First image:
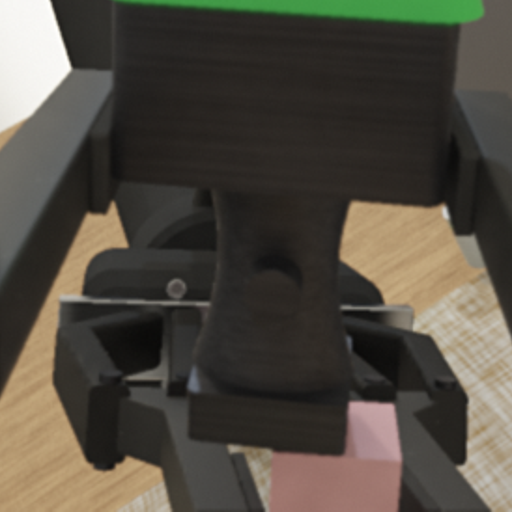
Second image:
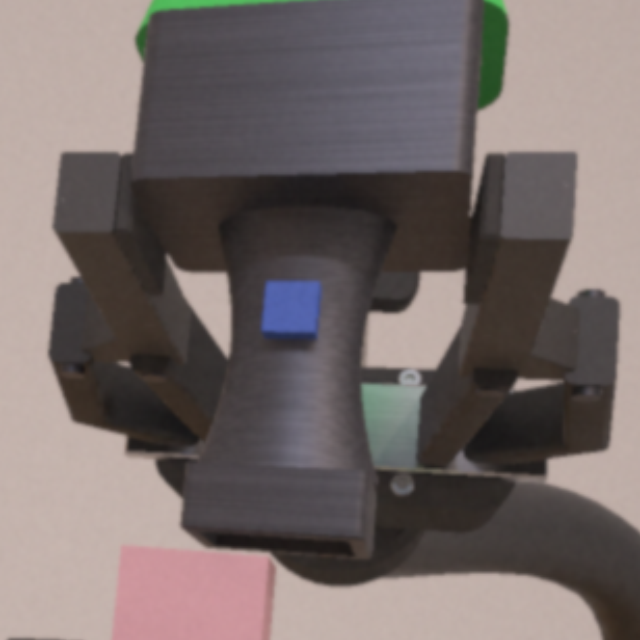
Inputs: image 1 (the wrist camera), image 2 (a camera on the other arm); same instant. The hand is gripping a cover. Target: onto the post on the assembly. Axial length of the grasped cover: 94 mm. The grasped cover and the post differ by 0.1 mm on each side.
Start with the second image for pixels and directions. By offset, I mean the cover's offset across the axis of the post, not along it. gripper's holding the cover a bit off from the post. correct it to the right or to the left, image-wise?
to the left

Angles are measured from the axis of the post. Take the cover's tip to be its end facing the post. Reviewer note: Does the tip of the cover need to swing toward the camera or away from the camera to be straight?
The tip needs to swing 2° away from the camera.

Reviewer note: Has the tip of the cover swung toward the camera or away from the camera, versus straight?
The tip has swung 2° toward the camera.

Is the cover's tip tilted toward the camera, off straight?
Yes.

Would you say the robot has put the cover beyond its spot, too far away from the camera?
No

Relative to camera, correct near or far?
Far

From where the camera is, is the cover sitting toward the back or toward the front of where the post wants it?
front
